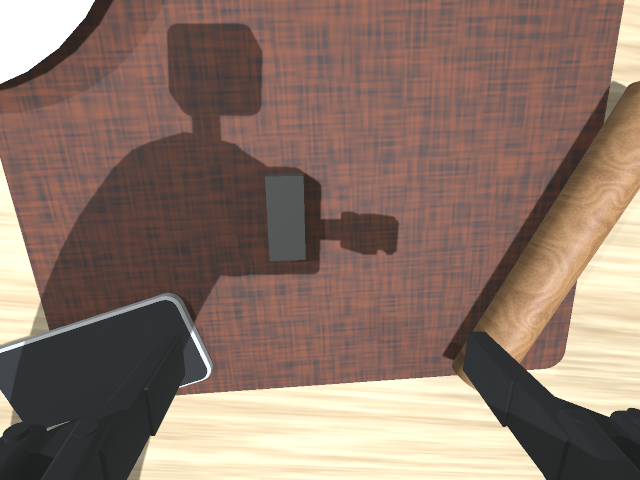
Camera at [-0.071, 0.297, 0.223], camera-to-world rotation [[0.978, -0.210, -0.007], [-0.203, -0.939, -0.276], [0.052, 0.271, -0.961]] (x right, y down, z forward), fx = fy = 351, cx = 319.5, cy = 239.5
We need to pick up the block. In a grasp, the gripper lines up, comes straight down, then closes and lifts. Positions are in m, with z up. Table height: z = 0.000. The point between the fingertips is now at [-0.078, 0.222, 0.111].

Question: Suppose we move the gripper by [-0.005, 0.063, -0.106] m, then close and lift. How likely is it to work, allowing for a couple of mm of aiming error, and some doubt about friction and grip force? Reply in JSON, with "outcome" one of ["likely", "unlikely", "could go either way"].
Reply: {"outcome": "could go either way"}

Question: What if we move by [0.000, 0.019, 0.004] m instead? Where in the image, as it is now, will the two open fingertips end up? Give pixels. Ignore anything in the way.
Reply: [162, 314] and [465, 312]

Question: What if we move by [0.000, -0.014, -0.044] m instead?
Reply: [221, 327] and [428, 325]

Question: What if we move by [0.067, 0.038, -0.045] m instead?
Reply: [335, 193] and [555, 196]

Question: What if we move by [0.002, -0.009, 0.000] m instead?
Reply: [196, 374] and [471, 369]
